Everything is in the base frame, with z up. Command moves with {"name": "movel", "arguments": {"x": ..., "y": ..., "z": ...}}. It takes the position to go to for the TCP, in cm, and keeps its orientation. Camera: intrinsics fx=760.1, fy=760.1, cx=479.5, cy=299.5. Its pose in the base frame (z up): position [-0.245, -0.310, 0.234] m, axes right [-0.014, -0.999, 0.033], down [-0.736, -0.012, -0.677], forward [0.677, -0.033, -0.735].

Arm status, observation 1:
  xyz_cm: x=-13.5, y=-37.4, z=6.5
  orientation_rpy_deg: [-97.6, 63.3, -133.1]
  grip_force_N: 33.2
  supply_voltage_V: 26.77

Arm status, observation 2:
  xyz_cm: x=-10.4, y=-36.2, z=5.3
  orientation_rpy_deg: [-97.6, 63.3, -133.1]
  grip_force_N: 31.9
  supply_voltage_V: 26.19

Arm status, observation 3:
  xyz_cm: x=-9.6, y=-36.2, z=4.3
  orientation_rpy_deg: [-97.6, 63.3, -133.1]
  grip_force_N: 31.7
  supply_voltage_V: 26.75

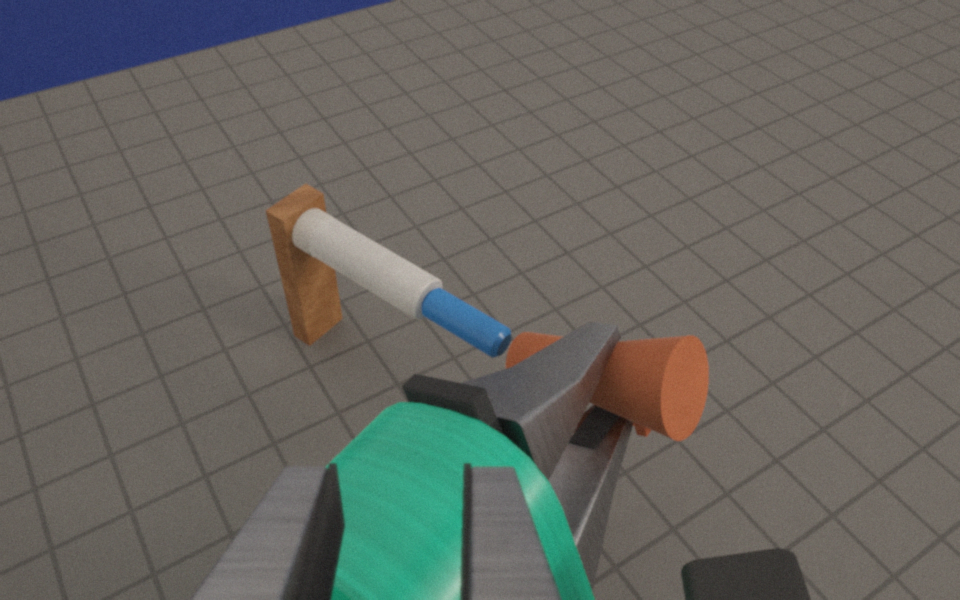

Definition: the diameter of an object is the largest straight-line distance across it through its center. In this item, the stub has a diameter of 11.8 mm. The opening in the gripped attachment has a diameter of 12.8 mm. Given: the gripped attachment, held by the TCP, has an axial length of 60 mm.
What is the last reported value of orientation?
[-97.6, 63.3, -133.1]

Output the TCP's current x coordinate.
-9.6

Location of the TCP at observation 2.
x=-10.4, y=-36.2, z=5.3
